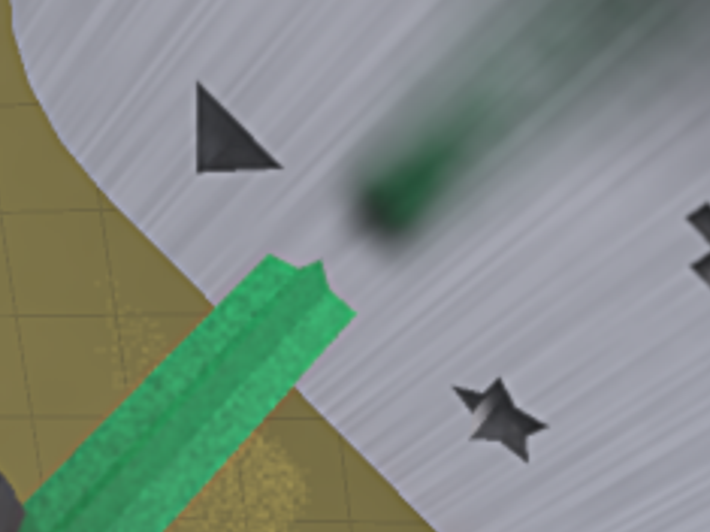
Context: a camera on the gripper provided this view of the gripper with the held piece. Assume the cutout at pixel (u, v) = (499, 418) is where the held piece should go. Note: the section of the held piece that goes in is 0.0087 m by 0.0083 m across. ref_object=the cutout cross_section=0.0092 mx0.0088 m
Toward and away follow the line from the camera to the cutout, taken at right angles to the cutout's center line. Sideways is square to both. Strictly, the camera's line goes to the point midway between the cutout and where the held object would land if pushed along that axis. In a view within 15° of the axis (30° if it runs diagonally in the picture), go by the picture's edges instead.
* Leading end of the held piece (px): (309, 293)
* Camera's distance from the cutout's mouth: 15.7 cm
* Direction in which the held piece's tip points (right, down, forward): [0.53, -0.52, 0.67]
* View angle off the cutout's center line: 52°
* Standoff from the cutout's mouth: 5 mm
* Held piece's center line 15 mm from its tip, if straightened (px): (196, 411)
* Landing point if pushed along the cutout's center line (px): (343, 257)
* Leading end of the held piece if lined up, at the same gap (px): (468, 458)
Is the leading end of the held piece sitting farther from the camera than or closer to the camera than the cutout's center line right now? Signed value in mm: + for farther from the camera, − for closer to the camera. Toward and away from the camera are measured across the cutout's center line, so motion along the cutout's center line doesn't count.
-2
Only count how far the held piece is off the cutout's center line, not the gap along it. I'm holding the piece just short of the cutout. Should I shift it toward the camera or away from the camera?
I should shift it away from the camera.
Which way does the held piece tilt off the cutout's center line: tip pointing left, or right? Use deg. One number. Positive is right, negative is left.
-1
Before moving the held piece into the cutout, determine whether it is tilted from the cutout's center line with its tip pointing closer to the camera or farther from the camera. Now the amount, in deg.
0°
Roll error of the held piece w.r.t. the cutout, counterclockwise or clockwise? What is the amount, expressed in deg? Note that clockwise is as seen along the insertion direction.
18° clockwise
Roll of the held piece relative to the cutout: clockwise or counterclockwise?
Clockwise
